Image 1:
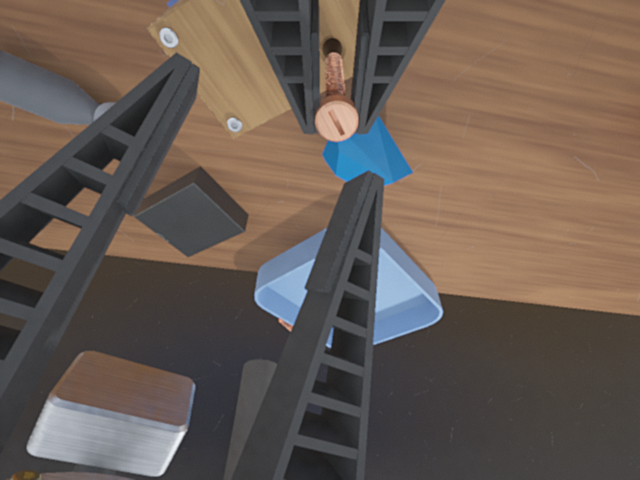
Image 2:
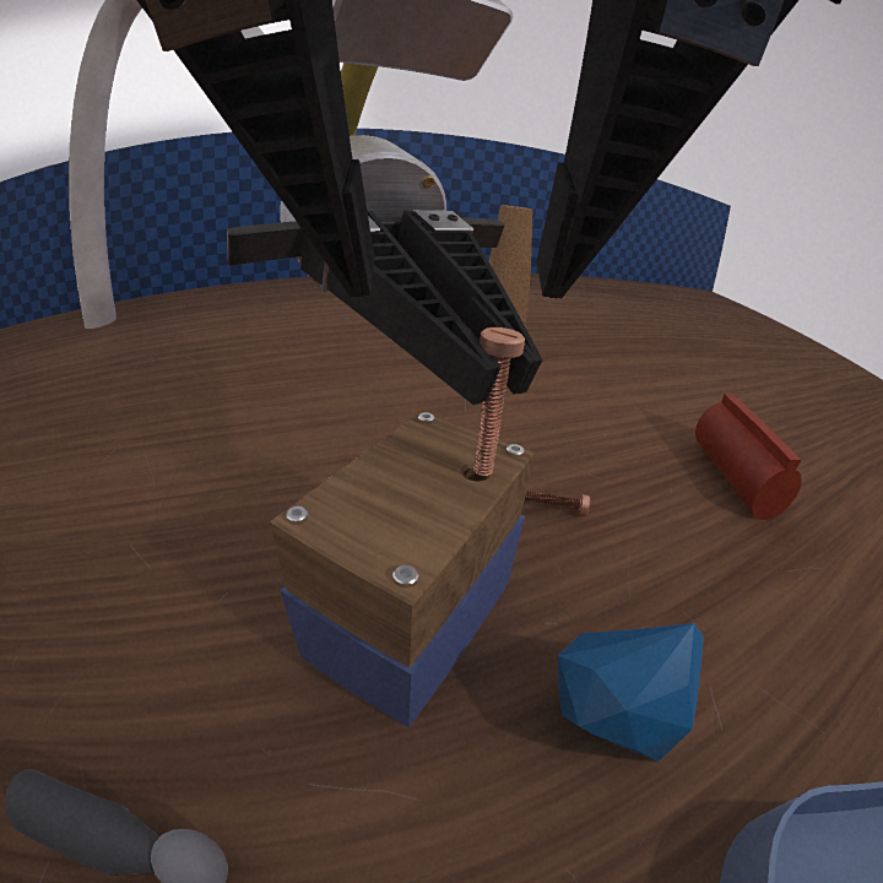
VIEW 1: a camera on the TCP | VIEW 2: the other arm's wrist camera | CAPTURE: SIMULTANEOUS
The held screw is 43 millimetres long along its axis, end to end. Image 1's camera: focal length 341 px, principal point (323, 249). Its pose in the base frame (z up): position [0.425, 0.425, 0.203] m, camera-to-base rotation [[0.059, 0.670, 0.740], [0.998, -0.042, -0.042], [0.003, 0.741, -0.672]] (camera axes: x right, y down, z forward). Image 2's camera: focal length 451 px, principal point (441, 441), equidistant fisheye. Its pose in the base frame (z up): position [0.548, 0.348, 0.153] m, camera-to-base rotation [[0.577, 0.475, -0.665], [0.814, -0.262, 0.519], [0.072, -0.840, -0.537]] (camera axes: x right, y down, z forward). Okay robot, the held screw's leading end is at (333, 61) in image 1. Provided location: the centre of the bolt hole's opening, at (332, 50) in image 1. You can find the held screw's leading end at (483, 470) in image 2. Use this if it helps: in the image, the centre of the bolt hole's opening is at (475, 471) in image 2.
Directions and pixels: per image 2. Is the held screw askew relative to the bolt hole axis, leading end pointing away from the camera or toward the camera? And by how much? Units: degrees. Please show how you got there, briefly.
If it were straight, the held screw would be seen about 54° from end-on
It's seen about 54° from end-on
Its back end leans 54 - 54 = 0°
So: 0 degrees
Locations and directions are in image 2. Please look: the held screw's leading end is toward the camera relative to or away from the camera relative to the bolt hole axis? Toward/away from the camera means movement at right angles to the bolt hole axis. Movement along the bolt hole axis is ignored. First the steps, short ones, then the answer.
Image 2: leading end at (483, 470), bolt hole at (475, 471)
Image 1: leading end at (333, 61), bolt hole at (332, 50)
Let g be the gap along the axis, d the offset away from image 2's camera, and s the offset to the right in image 2
s ≈ 2.2 mm
In image 2 it looks 0.7 mm out along the axis: 0.81 g + 0.59 d - 0.01 s = 0.7
In image 1 it looks 3.4 mm out along the axis: 0.3 g - 0.67 d + 0.68 s = 3.4
Solving: g = 2.2 mm, d = -1.8 mm
So: toward
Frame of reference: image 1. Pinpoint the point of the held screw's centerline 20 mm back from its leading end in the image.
(334, 85)
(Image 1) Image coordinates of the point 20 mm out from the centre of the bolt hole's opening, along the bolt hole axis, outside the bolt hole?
(333, 72)
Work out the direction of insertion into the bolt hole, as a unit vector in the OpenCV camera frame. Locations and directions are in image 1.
[0.00, -0.74, 0.67]
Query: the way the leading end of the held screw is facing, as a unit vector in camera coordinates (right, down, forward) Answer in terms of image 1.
[0.00, -0.74, 0.67]
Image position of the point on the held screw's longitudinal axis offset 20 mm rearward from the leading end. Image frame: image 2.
(491, 413)
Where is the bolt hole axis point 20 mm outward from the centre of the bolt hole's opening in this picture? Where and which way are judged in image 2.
(483, 415)
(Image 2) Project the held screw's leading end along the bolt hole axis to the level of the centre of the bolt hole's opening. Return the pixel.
(482, 476)
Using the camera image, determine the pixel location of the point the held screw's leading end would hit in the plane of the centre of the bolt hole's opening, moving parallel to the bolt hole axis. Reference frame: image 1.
(333, 59)
